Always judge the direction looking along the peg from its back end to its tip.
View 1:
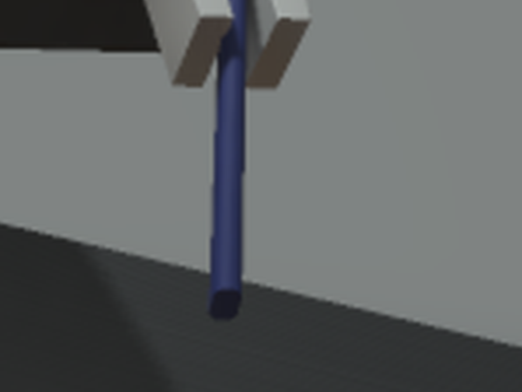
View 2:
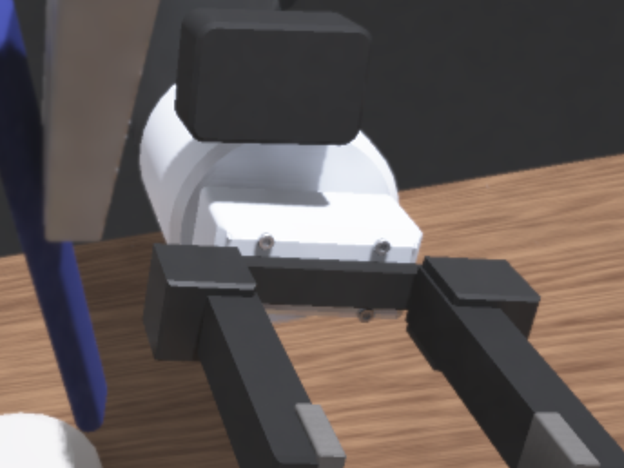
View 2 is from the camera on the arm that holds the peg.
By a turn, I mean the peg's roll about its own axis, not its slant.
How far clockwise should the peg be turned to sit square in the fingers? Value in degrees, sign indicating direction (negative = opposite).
-10.1

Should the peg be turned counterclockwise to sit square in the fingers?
Yes

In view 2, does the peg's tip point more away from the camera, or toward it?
Away
